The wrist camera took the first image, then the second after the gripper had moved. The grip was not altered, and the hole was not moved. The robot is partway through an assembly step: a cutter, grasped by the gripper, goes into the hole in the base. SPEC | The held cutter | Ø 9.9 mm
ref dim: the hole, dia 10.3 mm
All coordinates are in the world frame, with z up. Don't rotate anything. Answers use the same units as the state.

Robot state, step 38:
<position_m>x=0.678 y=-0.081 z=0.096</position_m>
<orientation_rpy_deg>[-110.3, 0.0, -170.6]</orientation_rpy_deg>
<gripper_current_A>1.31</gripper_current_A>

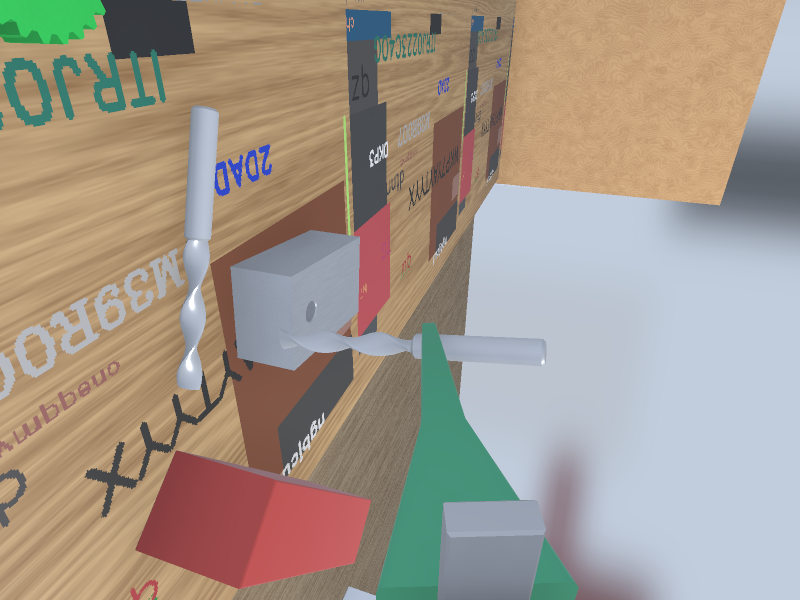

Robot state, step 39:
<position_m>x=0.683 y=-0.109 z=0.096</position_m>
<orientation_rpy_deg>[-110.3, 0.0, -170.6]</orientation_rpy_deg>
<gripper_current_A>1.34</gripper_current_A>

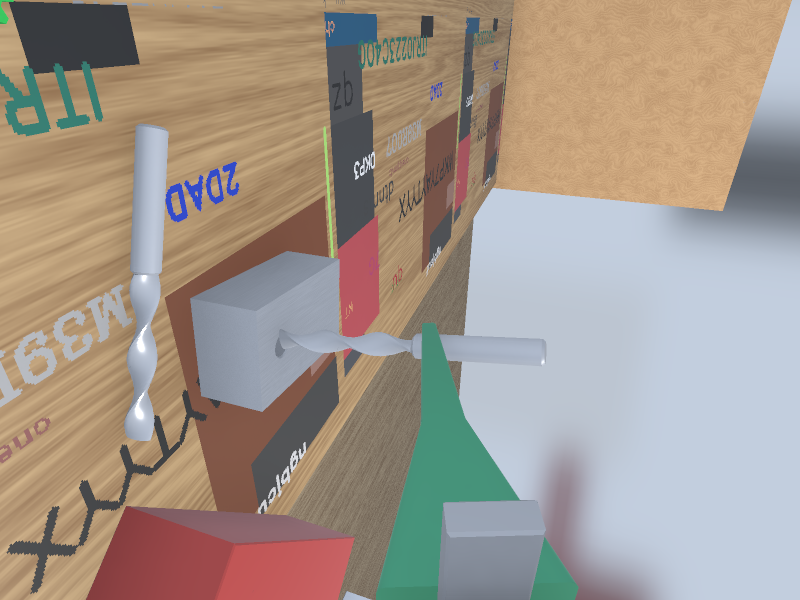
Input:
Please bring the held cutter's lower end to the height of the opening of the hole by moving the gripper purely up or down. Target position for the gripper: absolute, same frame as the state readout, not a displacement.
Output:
x=0.683 y=-0.109 z=0.095
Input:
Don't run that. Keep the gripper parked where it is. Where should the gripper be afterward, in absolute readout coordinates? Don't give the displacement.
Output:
x=0.683 y=-0.109 z=0.096
